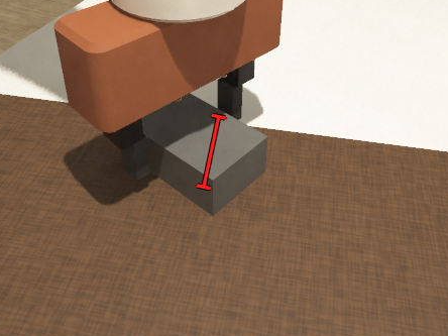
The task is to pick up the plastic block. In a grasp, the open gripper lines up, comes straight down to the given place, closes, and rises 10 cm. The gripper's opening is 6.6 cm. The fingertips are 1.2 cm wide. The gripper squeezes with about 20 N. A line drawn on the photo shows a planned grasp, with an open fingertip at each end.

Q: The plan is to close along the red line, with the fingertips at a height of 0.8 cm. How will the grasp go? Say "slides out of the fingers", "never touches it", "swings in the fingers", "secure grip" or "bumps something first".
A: bumps something first
